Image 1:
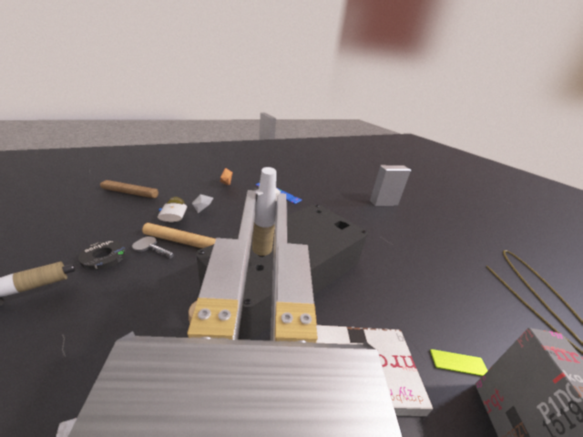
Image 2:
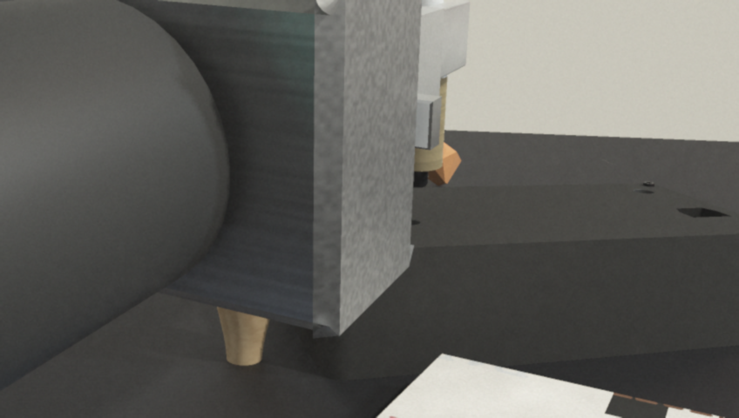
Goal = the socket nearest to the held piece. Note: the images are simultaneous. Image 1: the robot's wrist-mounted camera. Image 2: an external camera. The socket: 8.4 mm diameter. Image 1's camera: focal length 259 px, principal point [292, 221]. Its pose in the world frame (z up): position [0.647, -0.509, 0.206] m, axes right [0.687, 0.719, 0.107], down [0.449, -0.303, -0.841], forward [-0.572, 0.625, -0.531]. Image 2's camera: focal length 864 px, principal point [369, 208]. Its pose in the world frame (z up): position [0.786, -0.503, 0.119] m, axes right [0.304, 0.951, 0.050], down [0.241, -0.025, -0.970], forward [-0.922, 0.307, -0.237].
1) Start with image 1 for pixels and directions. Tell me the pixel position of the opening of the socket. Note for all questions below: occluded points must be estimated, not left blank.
[259, 267]

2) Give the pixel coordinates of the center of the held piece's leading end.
[261, 254]

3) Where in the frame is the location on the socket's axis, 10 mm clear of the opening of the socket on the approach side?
[259, 259]

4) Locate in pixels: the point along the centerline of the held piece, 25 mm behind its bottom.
[263, 233]

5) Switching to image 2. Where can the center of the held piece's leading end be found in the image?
[416, 184]

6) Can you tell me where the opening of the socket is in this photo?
[408, 221]

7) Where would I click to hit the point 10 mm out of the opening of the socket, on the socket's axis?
[409, 194]

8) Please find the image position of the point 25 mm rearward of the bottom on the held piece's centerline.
[420, 115]

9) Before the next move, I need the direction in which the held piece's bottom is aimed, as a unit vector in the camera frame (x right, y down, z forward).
[-0.03, 0.94, 0.34]

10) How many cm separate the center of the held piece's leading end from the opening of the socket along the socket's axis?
1.30 cm

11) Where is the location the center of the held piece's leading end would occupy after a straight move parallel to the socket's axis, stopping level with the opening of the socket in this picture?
[414, 220]

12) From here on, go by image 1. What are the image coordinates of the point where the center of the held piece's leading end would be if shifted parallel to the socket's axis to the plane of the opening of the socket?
[261, 265]

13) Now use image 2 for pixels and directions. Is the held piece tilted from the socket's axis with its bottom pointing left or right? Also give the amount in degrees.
1° right

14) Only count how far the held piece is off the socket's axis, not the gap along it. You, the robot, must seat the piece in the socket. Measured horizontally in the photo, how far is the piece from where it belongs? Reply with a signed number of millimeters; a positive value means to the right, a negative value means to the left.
+2.1 mm

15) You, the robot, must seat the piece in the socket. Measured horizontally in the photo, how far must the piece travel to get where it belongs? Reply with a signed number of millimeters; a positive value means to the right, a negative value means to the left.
-2.1 mm

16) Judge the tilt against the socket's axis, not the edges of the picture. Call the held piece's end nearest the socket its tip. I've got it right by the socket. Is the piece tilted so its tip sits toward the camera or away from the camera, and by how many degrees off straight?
Tip away from the camera, 6°

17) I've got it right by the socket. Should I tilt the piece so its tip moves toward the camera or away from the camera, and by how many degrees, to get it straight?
Tip toward the camera, 6°
